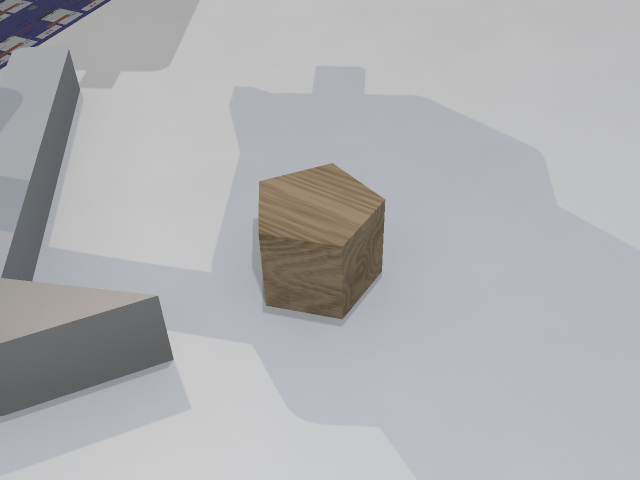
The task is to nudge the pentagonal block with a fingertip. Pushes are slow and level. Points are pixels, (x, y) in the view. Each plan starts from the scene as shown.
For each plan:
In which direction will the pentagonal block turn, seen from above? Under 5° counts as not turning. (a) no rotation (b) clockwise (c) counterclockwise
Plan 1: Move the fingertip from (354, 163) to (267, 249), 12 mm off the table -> c
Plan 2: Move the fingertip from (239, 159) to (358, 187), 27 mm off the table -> b
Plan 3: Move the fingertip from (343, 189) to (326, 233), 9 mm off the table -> a
